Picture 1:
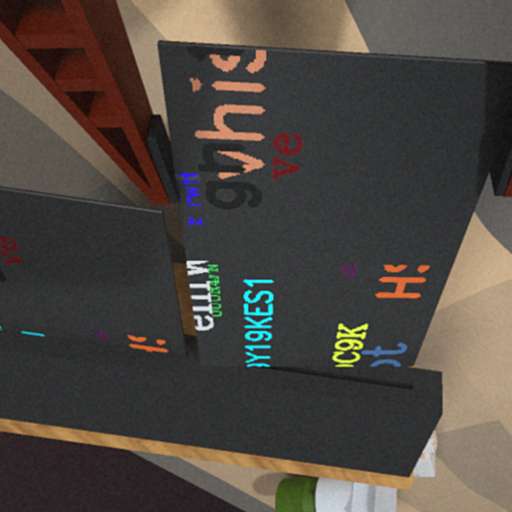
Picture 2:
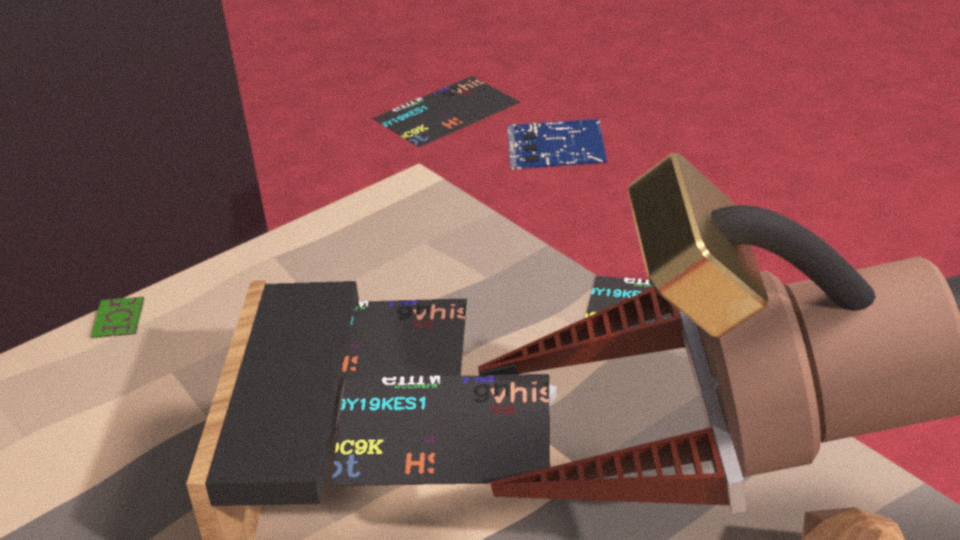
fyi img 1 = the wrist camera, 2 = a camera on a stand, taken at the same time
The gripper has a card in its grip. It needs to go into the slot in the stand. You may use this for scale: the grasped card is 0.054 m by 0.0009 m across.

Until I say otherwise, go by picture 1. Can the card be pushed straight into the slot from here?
No. Turn the card 9.5° clockwise, as seen from its rear end. Then guide it straight in.

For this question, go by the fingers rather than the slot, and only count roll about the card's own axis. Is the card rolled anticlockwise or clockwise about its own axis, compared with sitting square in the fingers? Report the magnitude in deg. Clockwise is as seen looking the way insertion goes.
anticlockwise, 2.7°

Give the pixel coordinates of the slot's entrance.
x=308, y=372

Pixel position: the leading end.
x=309, y=365

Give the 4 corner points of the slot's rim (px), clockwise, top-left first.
x=207, y=354, x=409, y=384, x=409, y=389, x=206, y=359

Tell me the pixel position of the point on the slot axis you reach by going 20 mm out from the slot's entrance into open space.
x=314, y=328

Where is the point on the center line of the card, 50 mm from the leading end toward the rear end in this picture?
x=327, y=227

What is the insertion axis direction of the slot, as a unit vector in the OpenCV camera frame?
[-0.10, 0.64, 0.76]

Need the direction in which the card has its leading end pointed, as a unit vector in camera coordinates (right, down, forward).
[-0.10, 0.64, 0.76]

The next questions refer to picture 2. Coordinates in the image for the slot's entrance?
x=330, y=430

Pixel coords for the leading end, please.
x=338, y=430

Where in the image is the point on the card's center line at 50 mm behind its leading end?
x=460, y=427

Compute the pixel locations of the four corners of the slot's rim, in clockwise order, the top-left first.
x=338, y=386, x=339, y=388, x=321, y=478, x=320, y=475

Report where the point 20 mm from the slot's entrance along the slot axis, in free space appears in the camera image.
x=378, y=429

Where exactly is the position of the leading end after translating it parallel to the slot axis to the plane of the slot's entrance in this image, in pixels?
x=330, y=430

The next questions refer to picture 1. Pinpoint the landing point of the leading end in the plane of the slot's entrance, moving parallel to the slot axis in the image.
x=308, y=372
